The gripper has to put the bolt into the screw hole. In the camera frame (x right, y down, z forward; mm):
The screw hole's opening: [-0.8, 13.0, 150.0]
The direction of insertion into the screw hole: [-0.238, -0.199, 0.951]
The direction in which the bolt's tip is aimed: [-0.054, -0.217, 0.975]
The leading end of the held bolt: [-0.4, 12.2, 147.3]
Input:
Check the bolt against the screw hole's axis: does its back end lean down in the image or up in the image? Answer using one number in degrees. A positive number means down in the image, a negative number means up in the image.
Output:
1
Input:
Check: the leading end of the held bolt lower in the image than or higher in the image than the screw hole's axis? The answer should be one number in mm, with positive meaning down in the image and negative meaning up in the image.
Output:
-1.4
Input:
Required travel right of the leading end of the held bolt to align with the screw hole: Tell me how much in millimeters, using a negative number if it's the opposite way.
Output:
0.1
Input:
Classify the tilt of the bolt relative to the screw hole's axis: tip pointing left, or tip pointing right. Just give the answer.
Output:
Right
